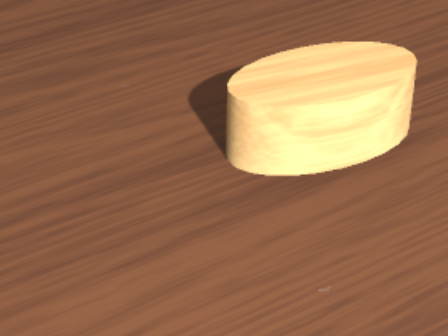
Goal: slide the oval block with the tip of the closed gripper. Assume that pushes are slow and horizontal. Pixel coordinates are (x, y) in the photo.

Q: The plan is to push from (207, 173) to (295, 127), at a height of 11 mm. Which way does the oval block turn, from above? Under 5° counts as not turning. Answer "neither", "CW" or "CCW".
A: CW
